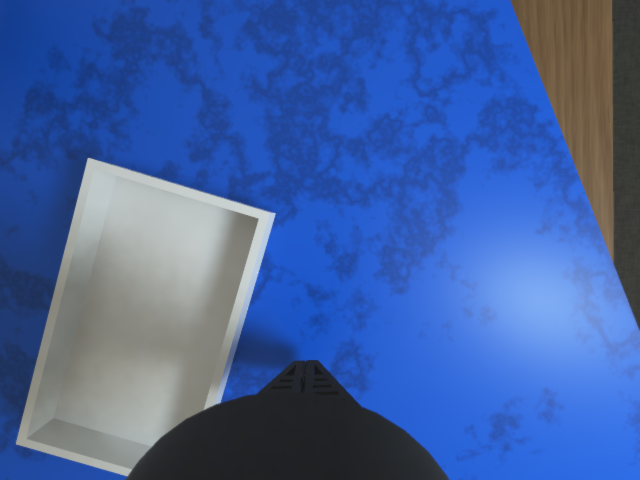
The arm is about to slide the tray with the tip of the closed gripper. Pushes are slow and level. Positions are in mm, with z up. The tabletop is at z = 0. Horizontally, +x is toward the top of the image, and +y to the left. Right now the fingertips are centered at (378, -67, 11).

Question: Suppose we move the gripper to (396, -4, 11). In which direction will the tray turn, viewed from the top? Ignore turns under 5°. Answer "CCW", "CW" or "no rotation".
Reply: no rotation
